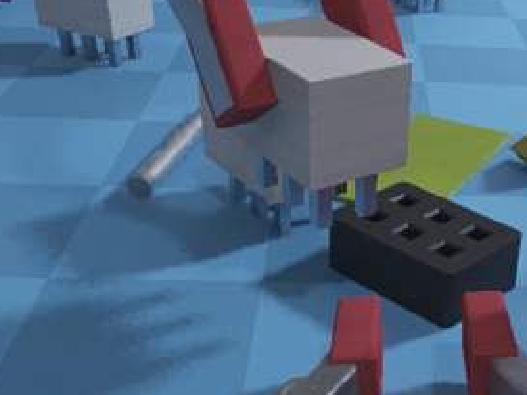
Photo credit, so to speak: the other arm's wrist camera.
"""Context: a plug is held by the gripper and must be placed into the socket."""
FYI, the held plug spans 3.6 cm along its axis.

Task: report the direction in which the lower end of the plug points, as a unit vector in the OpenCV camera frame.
[-0.07, 0.82, 0.57]

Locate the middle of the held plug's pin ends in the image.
(315, 197)

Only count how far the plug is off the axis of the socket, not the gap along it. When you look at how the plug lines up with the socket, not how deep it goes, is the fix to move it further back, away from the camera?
Yes

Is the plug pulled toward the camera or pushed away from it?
pulled

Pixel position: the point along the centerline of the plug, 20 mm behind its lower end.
(314, 116)

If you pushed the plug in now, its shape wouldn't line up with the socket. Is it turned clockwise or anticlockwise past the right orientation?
It's turned clockwise past it.

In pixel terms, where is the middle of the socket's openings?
(425, 223)

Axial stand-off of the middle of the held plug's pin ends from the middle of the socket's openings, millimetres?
10.6 mm

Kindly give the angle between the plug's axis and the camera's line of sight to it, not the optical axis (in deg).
63

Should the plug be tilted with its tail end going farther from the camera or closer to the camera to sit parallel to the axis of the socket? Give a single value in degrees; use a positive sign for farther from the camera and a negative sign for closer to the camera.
1

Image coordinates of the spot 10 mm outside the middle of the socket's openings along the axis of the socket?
(427, 187)

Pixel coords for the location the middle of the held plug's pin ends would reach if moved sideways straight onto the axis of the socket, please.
(427, 185)

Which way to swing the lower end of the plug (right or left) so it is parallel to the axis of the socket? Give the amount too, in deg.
0°

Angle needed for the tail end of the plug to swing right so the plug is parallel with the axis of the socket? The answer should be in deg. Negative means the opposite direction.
0

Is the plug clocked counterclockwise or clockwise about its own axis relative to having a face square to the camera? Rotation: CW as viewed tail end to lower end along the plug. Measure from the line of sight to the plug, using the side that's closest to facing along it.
Counterclockwise

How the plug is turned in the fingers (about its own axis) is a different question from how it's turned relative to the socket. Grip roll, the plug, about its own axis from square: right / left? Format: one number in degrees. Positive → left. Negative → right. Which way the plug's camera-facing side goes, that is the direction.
0
